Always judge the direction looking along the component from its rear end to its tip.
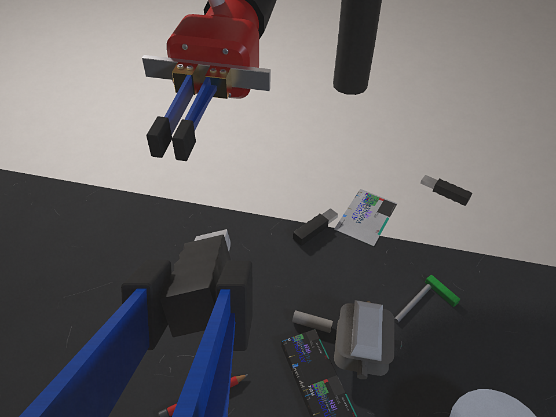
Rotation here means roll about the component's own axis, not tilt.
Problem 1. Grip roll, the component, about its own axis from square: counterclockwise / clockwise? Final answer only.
Counterclockwise
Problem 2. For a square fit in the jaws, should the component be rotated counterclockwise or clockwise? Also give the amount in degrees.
Clockwise, 13°
